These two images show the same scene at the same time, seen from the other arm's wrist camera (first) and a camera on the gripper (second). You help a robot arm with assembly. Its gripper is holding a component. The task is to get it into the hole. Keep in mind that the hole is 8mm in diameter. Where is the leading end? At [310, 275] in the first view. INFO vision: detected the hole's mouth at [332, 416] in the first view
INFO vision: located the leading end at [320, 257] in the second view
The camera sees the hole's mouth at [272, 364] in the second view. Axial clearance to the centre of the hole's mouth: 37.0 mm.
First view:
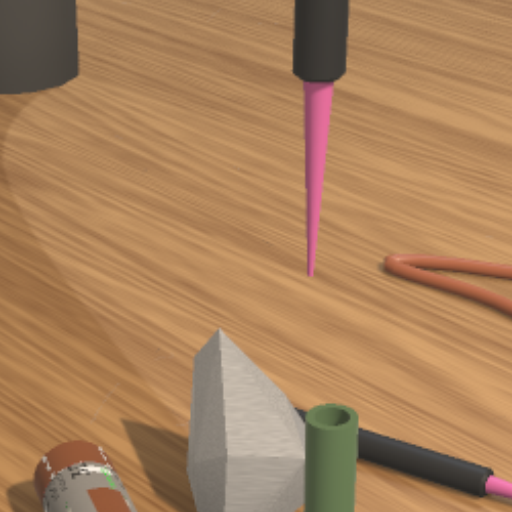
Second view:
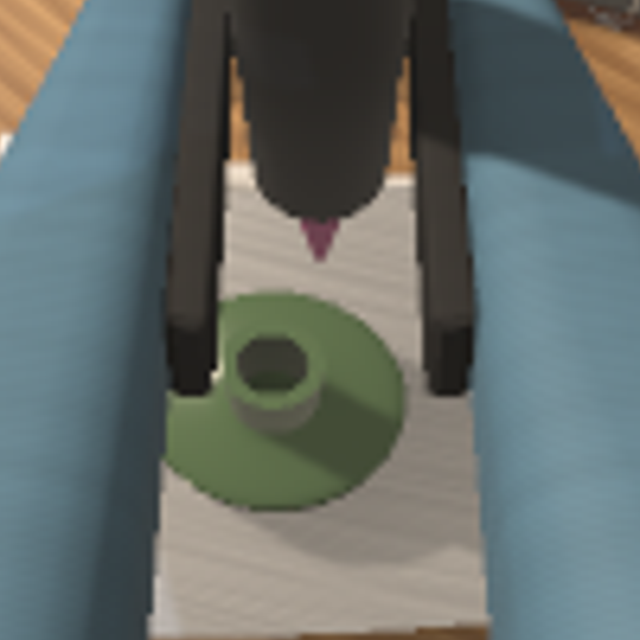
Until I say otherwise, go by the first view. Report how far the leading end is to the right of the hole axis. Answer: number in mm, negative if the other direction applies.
-5.4
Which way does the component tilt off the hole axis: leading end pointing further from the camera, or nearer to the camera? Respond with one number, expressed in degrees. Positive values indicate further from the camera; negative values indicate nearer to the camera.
+0.3
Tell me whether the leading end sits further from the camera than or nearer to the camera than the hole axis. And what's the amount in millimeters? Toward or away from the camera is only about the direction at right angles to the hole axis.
6.9 mm nearer
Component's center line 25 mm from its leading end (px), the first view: [315, 157]
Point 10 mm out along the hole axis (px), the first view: [333, 376]
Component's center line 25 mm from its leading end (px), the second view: [320, 207]
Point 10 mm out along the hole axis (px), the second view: [272, 355]
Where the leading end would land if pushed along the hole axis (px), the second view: [313, 308]
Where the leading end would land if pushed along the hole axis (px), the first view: [306, 432]
